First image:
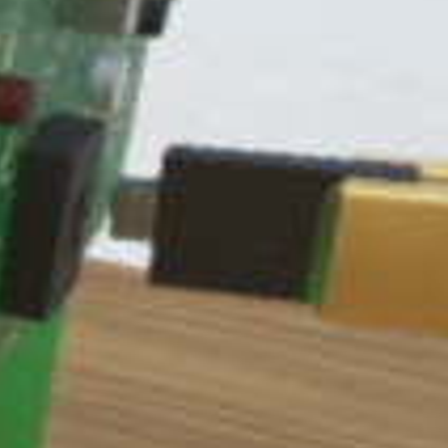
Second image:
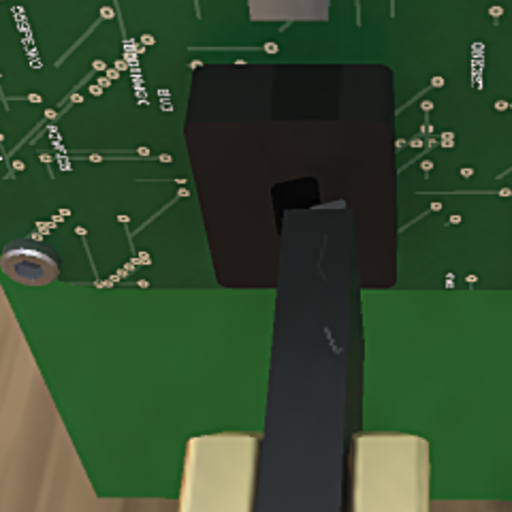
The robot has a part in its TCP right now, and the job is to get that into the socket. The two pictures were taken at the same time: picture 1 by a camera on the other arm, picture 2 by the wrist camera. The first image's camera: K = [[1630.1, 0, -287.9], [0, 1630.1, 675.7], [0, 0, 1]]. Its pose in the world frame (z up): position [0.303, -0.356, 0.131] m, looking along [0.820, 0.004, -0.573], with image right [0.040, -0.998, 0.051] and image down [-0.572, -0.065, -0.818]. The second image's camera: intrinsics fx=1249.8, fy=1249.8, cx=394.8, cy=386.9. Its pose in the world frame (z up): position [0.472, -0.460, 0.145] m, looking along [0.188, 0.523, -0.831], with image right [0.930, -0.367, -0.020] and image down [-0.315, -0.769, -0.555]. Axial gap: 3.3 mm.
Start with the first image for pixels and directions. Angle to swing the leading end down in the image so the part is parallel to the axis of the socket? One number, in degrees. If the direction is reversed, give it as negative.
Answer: -5
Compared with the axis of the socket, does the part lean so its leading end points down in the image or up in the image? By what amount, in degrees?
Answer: 5° down
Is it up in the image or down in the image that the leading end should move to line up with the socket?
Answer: down
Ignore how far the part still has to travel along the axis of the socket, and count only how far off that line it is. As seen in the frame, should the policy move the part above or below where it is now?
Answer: Below
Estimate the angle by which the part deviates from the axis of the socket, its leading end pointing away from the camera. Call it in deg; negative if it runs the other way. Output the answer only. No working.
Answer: +1
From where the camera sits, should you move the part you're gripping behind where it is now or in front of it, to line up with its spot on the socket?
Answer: In front
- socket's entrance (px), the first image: (76, 222)
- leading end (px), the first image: (112, 210)
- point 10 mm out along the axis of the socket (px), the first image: (163, 239)
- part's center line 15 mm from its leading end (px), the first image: (246, 224)
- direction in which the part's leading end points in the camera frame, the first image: [-0.91, -0.20, 0.36]
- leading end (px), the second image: (329, 233)
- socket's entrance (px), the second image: (297, 211)
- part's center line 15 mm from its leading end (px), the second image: (320, 382)
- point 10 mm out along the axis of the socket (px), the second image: (289, 310)
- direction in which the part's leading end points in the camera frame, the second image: [0.01, -0.78, 0.62]
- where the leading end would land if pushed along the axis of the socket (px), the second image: (331, 201)
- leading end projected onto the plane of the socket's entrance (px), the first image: (84, 205)
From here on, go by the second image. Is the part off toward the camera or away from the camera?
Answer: toward the camera
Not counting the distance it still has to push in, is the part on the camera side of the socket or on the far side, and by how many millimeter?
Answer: On the camera side, 1.5 mm.
